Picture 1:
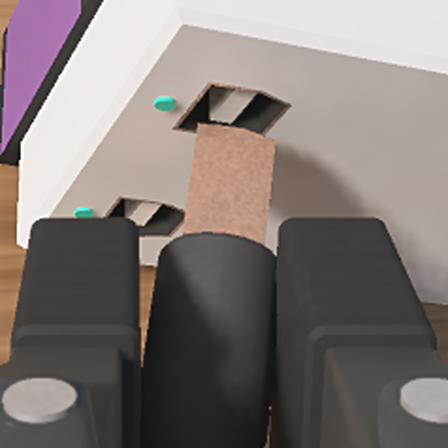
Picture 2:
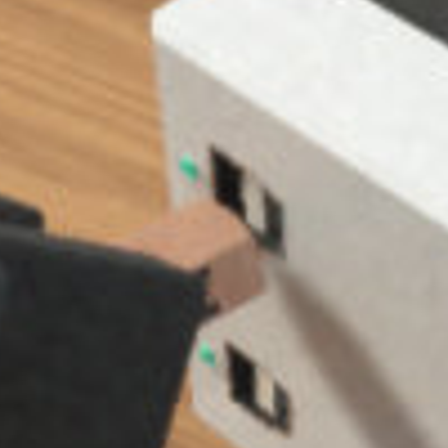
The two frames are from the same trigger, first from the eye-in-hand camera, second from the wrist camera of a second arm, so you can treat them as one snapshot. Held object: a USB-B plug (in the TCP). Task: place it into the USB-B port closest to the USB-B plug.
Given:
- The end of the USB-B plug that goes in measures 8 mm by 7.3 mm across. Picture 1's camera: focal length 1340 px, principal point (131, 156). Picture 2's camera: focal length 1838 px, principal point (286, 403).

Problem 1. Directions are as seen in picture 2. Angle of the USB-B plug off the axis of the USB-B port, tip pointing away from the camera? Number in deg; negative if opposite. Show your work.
If it were straight, the USB-B plug would be seen about 63° from end-on
It's seen about 67° from end-on
Its back end leans 67 - 63 = 4° away from the camera, so its tip points towards the camera
Final answer: -4
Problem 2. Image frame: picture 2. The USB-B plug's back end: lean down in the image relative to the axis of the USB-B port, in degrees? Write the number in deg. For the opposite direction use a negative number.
-8
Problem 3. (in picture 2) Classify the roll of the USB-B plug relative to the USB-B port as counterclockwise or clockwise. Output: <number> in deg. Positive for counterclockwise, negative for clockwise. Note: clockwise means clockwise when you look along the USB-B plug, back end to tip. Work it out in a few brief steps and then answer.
Across its tip, its midline runs from (228, 207) to (248, 288)
Matched to the USB-B port, that would run from (237, 214) to (239, 280)
So it's rolled about 19° counterclockwise
Final answer: 19
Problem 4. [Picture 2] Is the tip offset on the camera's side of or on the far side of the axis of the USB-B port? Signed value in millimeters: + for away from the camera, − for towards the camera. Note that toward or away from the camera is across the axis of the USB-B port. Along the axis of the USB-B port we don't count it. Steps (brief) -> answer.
Picture 2: tip at (238, 248), USB-B port at (247, 206)
Picture 1: tip at (234, 149), USB-B port at (233, 113)
Let g be the gap along the axis, d the offset away from picture 2's camera, and s the offset downward in picture 2
s ≈ 2.4 mm
In picture 2 it looks 2.7 mm out along the axis: 0.88 g + 0.47 d = 2.7
In picture 1 it looks -0.1 mm across the axis (right is positive): -0.86 d + 0.51 s = -0.1
Solving: g = 2.2 mm, d = 1.5 mm
Final answer: 1.5
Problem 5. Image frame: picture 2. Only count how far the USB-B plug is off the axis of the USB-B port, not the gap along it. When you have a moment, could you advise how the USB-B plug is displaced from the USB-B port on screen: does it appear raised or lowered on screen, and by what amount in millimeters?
Lowered, 2.4 mm
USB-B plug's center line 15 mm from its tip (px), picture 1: (217, 291)
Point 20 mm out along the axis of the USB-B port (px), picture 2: (69, 340)
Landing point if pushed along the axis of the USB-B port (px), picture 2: (257, 234)
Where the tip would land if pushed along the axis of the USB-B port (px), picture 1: (233, 127)
